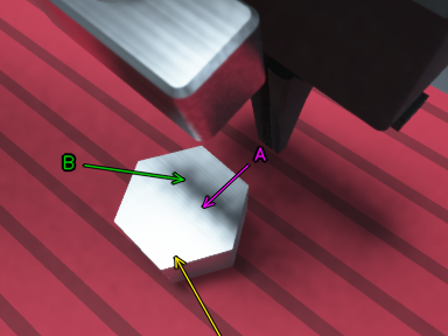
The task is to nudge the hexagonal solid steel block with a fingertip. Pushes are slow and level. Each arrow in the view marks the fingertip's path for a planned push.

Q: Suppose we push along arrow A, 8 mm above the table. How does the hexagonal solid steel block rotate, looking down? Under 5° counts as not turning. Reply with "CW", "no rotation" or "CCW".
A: no rotation
